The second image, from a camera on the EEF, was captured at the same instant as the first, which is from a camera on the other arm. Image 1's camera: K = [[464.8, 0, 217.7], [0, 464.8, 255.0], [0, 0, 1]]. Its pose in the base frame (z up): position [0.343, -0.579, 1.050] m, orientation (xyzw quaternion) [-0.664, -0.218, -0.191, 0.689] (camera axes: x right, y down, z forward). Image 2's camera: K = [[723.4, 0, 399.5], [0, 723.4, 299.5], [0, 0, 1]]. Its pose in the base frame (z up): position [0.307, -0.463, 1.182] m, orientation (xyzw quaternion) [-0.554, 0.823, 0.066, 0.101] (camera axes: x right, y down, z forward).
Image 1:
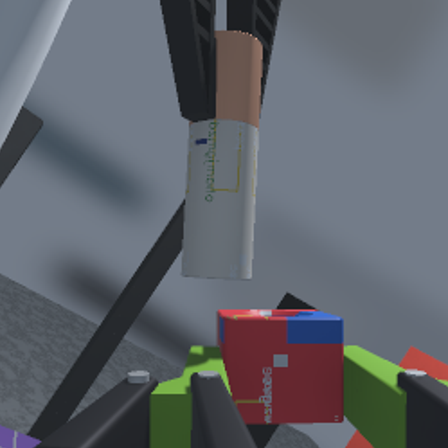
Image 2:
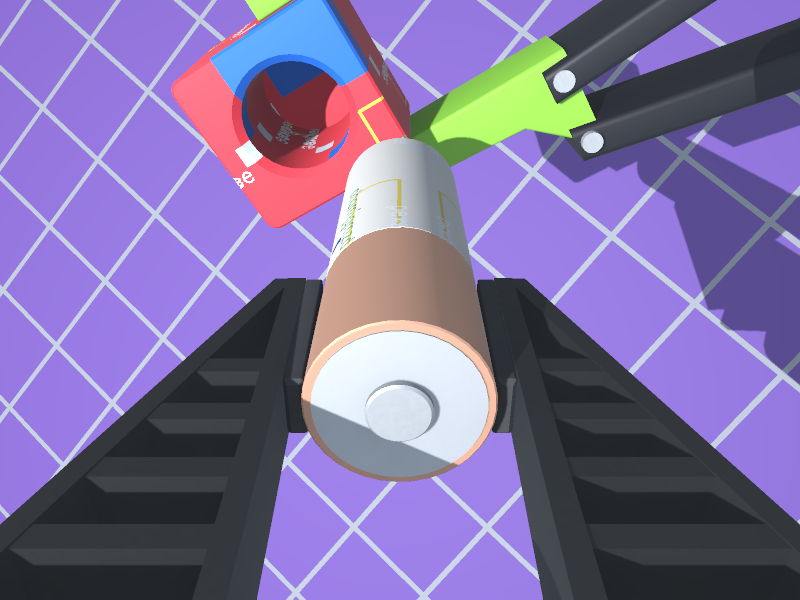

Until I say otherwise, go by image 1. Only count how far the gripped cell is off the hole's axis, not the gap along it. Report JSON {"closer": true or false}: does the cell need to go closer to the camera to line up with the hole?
{"closer": false}
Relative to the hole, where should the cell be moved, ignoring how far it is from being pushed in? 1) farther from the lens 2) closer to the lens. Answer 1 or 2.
1
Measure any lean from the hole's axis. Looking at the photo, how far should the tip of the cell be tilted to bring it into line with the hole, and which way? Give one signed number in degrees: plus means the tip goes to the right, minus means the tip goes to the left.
3°
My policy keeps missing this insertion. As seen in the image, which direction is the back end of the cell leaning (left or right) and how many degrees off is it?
Right, 3 degrees
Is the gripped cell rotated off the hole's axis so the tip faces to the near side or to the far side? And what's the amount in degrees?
Far side, 1°
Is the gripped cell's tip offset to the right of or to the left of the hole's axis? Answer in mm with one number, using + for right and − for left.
-18
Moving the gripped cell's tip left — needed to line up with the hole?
No
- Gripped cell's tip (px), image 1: [216, 278]
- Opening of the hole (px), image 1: [274, 313]
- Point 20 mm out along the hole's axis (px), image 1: [274, 252]
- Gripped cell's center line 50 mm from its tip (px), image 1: [224, 112]
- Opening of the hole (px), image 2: [294, 119]
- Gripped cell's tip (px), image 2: [401, 191]
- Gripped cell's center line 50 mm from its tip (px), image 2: [400, 317]
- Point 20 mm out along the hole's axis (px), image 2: [280, 152]
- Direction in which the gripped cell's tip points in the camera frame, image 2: [0.00, -0.46, 0.89]
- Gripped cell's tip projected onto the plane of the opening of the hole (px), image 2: [400, 170]
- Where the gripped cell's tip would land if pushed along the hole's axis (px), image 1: [215, 316]
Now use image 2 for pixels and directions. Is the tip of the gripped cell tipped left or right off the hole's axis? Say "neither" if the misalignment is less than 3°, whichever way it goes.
neither
